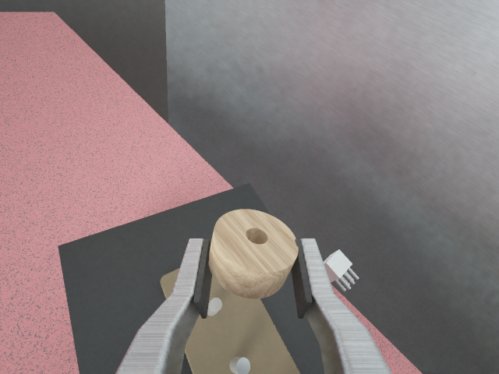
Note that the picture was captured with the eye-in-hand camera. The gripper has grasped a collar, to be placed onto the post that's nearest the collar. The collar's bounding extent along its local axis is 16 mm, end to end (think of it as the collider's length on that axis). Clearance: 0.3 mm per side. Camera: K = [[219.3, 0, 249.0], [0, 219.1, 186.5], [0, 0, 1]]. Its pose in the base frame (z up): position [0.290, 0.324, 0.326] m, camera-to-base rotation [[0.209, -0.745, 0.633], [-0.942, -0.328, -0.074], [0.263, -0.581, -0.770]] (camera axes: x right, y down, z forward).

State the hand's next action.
Swing the collar's rear end 22 degrees toward the bottom of the picture, pivoting on its leading end. Shift the collar 0.3 cm to the left and 0.7 cm toward the bottom of the picture. Then guide it straight on.
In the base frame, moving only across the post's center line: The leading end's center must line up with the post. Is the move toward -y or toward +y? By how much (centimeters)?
+y, 0.2 cm
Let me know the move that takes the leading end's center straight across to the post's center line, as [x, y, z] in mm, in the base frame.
[-7.2, 1.9, 0.0]
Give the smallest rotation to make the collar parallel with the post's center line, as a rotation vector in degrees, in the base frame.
[6, -21, 0]
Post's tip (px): (215, 304)
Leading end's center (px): (248, 261)
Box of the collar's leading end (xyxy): [208, 233, 286, 298]
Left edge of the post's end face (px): (209, 304)
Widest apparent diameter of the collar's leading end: 81 px
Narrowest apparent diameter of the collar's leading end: 62 px
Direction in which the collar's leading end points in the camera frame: [-0.23, 0.84, 0.49]
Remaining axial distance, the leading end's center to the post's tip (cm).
Unclear when looking along the axis: probably 6 to 7.9 cm. A look from the side would settle it.
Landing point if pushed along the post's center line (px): (221, 294)
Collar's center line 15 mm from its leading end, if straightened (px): (257, 249)
